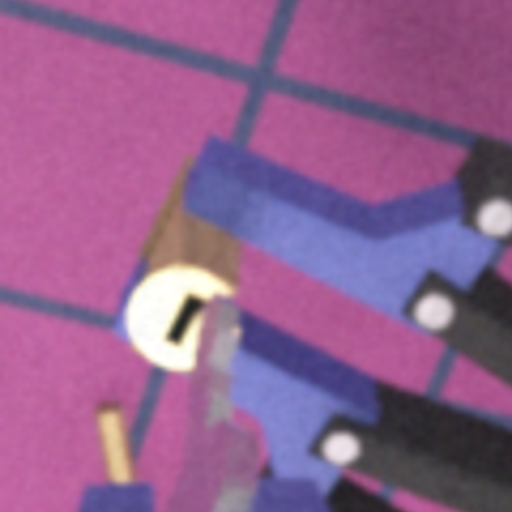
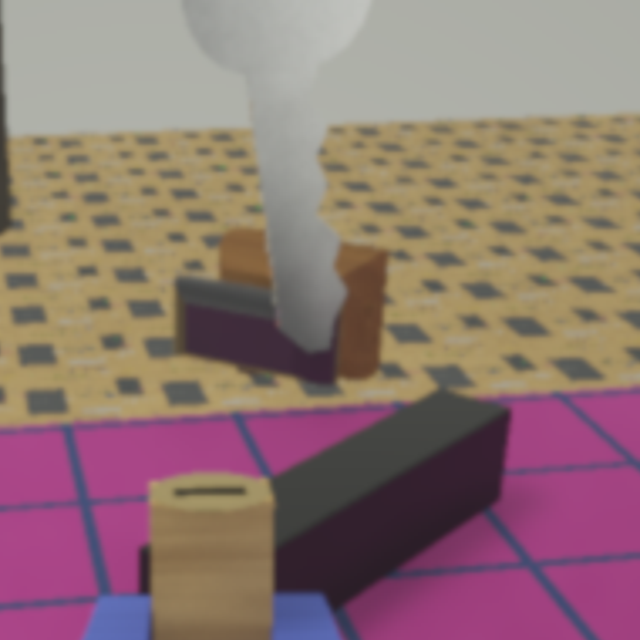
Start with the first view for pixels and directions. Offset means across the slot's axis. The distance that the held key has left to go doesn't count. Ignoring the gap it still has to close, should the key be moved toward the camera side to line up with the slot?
No
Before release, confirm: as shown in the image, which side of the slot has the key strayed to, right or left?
Right
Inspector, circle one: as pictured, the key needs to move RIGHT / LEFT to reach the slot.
Left
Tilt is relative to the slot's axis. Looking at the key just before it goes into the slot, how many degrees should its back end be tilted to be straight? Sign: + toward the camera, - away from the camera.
+9°
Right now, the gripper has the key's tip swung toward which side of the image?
Left
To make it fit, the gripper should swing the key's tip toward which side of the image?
Right
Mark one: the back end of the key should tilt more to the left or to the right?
left
